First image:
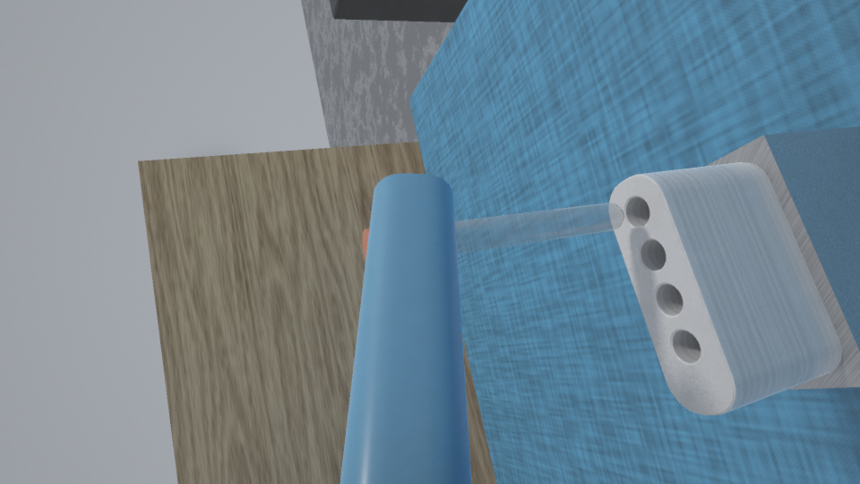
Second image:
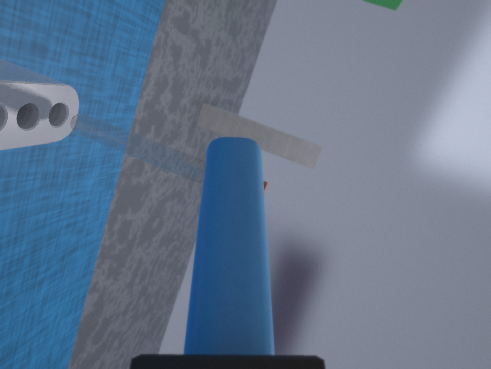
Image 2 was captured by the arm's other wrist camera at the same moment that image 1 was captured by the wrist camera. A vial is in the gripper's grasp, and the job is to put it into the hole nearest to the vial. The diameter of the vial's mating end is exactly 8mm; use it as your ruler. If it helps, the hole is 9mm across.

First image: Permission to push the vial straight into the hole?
Yes. It's lined up and straight, so guide it straight in.
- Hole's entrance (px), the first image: (636, 212)
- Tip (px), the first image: (619, 215)
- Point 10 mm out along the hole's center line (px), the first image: (609, 216)
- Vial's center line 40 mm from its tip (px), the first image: (498, 231)
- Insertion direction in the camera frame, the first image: [0.92, -0.14, 0.37]
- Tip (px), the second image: (73, 121)
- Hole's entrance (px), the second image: (58, 114)
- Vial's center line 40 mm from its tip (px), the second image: (171, 159)
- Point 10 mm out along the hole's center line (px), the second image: (82, 124)
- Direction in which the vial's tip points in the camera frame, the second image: [-0.92, -0.36, 0.12]
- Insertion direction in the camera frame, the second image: [-0.92, -0.36, 0.13]
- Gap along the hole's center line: 6.3 mm
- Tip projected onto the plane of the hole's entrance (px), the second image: (58, 115)
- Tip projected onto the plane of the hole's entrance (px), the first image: (636, 212)
